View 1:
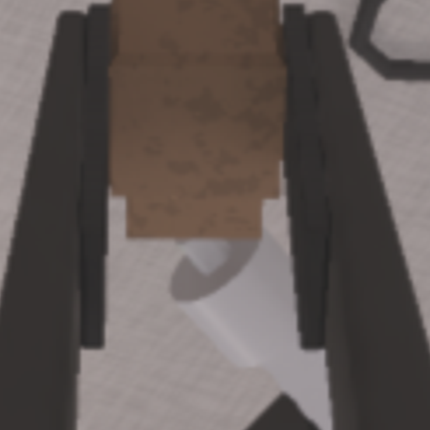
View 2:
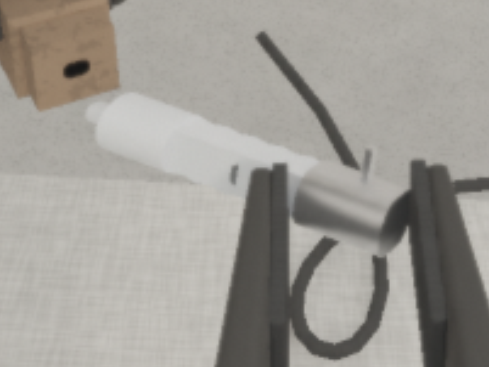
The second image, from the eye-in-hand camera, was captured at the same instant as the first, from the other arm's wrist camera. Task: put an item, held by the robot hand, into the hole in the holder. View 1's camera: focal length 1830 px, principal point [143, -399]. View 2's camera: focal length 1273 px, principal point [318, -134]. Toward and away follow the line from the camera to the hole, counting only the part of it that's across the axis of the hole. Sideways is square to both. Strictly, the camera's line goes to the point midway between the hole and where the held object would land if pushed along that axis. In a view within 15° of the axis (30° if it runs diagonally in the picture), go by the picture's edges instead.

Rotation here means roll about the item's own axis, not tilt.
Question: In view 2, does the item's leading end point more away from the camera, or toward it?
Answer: away
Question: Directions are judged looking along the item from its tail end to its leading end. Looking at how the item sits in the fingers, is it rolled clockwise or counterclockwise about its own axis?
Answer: clockwise
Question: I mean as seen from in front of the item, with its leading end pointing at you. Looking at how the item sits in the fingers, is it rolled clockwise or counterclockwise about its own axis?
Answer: counterclockwise
